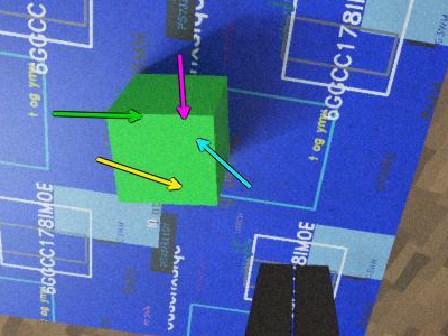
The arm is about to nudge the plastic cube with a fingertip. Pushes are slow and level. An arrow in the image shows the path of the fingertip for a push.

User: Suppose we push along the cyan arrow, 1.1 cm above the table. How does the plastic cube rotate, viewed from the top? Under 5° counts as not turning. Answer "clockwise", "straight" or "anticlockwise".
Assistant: straight
